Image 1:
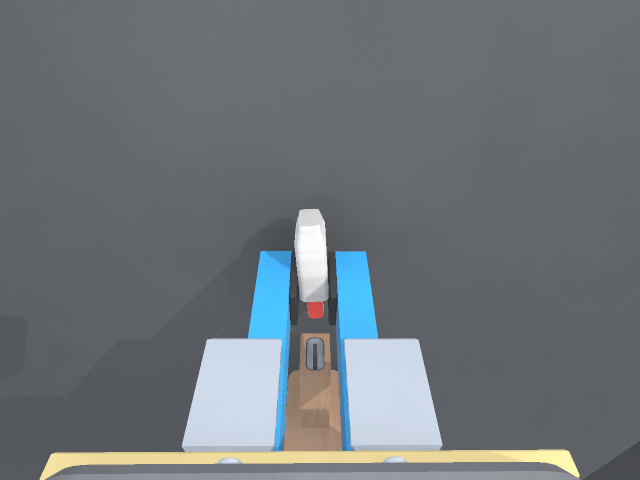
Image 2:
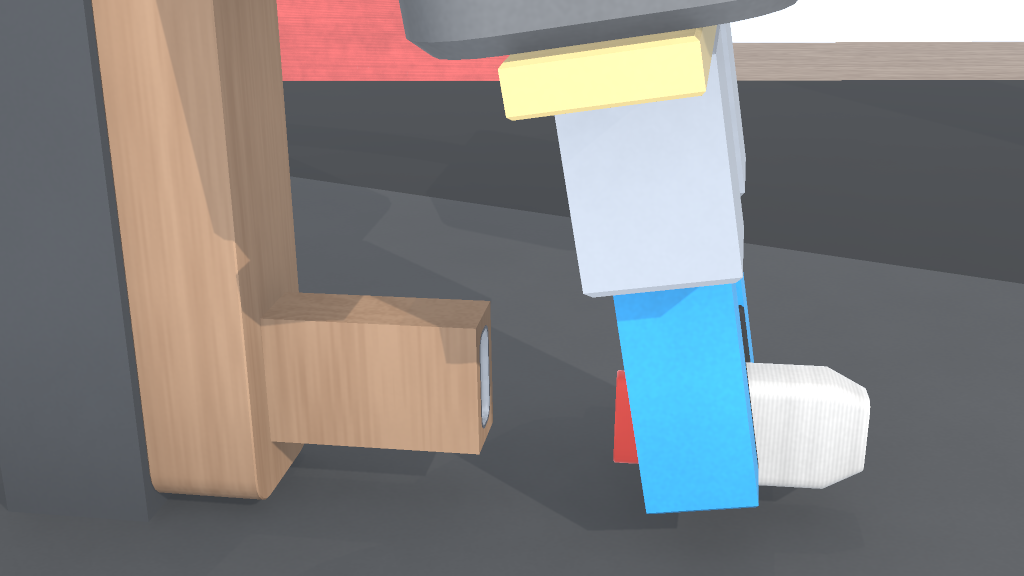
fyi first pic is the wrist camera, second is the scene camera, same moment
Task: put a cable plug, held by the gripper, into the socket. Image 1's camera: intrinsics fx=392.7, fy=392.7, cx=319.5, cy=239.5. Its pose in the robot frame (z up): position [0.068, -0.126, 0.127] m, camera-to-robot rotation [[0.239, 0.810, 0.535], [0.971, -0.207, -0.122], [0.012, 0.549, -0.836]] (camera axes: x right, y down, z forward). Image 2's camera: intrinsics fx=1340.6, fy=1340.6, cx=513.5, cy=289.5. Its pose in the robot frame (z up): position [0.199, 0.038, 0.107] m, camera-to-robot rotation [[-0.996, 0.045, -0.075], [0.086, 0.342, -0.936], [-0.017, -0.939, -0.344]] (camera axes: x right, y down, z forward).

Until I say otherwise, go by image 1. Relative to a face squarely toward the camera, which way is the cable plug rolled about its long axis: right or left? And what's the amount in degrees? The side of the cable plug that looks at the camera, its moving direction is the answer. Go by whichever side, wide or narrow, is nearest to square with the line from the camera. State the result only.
3 degrees left
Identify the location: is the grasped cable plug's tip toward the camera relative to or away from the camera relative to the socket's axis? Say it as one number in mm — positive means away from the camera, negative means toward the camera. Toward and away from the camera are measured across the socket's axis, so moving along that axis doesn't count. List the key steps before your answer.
Image 1: tip at (315, 305), socket at (315, 353)
Image 2: tip at (615, 416), socket at (484, 377)
Let g be the gap along the axis, d the offset away from image 1's camera, and s the offset to the right in image 1
s ≈ 0.2 mm
In image 1 it looks 17.6 mm out along the axis: 0.65 g + 0.76 d = 17.6
In image 2 it looks 20.7 mm out along the axis: 0.98 g + 0.07 d - 0.16 s = 20.7
Solving: g = 20.8 mm, d = 5.4 mm
Answer: 5.4
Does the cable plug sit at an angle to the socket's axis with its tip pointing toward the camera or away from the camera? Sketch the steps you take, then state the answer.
If it were straight, the cable plug would be seen about 47° from end-on
It's seen about 49° from end-on
Its back end leans 49 - 47 = 2° away from the camera, so its tip points toward the camera
Answer: toward
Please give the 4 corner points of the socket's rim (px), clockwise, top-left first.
(307, 338), (322, 338), (323, 369), (306, 369)
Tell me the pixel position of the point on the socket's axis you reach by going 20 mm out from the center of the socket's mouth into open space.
(315, 316)
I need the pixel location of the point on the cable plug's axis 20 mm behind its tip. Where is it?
(312, 262)
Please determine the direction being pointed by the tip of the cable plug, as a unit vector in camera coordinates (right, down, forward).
[0.05, 0.85, 0.53]
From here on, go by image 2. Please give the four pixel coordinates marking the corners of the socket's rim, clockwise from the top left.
(487, 323), (489, 412), (482, 430), (479, 339)
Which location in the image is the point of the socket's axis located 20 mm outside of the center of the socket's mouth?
(611, 383)
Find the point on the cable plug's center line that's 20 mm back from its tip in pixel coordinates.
(744, 423)
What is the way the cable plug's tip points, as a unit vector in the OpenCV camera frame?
[-0.99, -0.04, 0.09]
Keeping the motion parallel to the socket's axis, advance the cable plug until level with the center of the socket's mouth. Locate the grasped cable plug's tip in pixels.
(485, 409)
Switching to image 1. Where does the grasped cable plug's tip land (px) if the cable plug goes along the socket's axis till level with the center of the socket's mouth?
(315, 342)
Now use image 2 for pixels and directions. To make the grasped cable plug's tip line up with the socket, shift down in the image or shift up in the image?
up
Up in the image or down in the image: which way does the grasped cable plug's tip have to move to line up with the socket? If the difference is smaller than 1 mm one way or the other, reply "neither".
up
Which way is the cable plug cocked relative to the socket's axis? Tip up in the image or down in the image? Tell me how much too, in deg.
0 degrees
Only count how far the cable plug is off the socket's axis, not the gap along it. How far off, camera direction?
2.1 mm too far from the camera.
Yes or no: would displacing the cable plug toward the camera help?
Yes
